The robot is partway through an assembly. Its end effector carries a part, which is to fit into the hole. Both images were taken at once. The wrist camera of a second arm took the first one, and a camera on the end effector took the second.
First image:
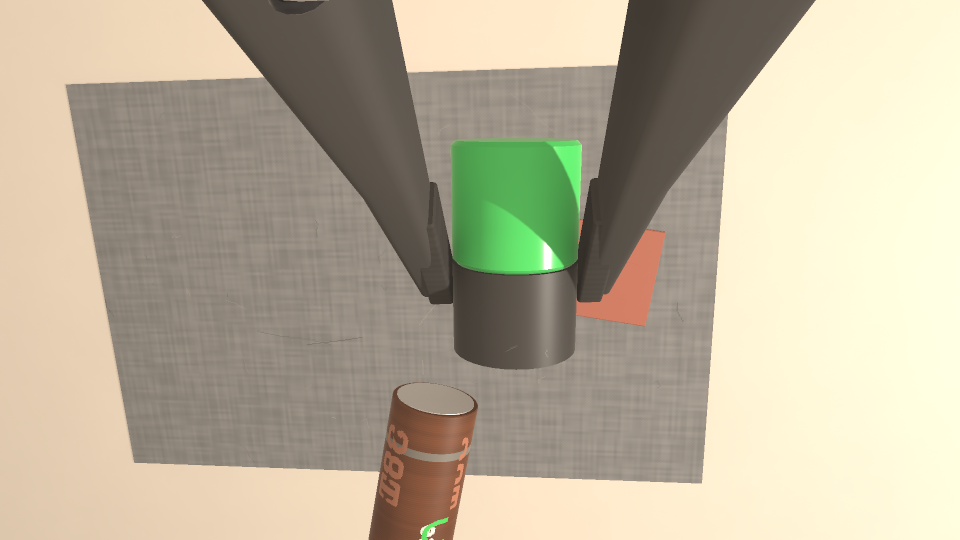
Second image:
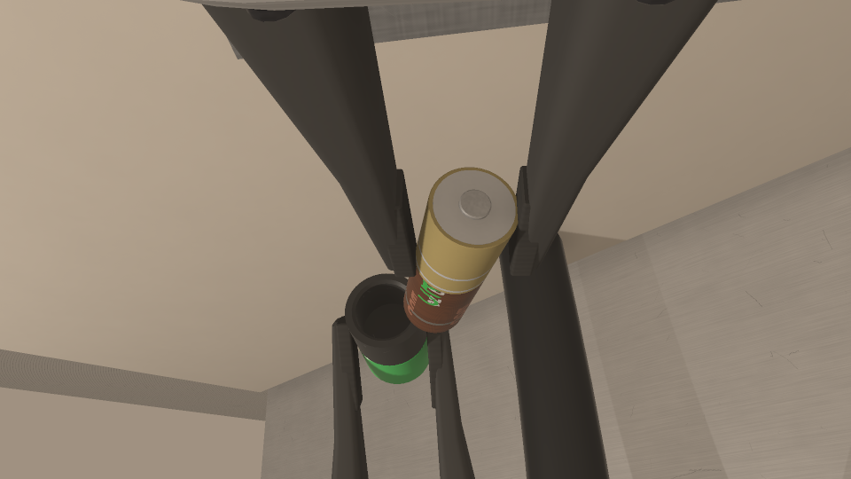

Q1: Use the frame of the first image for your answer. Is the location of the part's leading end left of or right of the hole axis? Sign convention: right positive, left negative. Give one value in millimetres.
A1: -19.0
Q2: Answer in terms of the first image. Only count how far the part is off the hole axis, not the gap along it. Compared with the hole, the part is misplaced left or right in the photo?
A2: Left
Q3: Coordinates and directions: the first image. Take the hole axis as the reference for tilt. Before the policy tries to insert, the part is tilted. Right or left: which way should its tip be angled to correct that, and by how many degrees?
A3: Left, 11 degrees
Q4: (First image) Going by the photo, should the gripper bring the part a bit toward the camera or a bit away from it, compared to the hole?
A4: A bit away from the camera, 2.5 mm.
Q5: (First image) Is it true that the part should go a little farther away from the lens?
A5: Yes
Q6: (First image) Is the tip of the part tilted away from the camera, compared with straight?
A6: Yes
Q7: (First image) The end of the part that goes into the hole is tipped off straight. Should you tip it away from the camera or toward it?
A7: toward
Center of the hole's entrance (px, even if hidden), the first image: (514, 345)
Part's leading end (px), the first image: (435, 397)
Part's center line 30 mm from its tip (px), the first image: (415, 510)
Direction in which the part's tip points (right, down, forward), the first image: [0.18, -0.97, -0.15]
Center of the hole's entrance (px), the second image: (384, 309)
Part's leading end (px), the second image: (434, 303)
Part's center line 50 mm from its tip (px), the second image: (459, 242)
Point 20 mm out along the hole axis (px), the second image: (376, 285)
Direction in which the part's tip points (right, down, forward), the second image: [-0.12, 0.42, 0.90]
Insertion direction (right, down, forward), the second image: [0.07, 0.50, 0.86]
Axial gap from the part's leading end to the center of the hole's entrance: 12.3 mm
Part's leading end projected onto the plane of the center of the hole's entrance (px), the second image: (435, 316)
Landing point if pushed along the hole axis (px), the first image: (434, 350)
